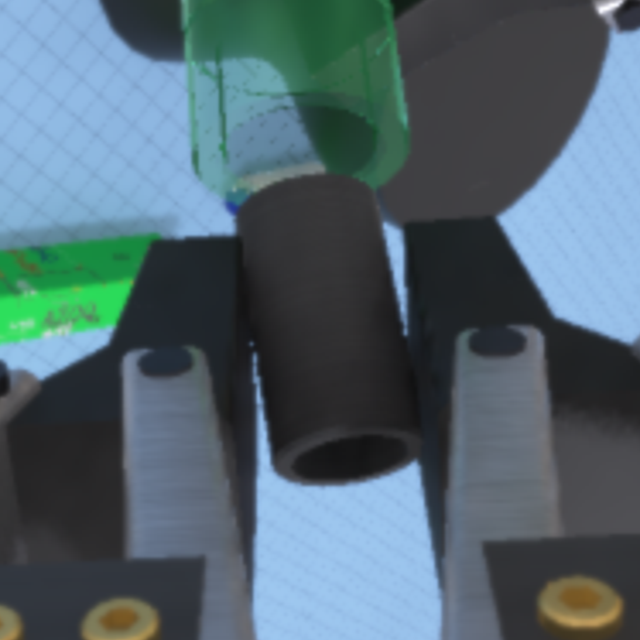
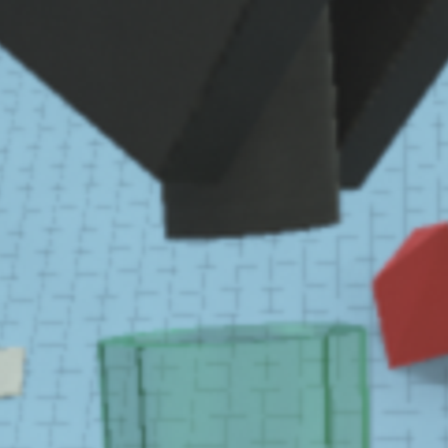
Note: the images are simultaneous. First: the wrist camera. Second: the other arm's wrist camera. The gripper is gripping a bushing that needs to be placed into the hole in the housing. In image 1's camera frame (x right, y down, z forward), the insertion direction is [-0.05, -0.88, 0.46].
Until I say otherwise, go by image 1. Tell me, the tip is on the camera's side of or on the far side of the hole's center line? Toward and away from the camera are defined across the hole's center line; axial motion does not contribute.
camera's side

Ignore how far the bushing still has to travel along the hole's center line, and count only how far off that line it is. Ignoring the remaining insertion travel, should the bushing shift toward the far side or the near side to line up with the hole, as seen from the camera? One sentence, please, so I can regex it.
It should shift toward the far side.

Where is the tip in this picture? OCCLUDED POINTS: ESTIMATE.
(305, 213)

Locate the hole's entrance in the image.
(300, 155)

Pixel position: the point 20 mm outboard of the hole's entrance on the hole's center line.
(317, 321)

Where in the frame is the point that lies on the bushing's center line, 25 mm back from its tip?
(346, 436)

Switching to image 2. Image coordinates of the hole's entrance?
(231, 334)

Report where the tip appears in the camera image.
(252, 230)

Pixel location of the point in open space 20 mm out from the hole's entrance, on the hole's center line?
(220, 95)

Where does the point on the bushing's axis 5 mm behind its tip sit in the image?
(247, 170)

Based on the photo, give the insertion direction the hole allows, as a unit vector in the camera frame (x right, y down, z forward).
[0.06, 0.97, 0.22]

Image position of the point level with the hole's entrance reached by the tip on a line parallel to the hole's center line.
(256, 333)

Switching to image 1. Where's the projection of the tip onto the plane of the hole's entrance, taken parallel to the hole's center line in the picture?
(298, 142)
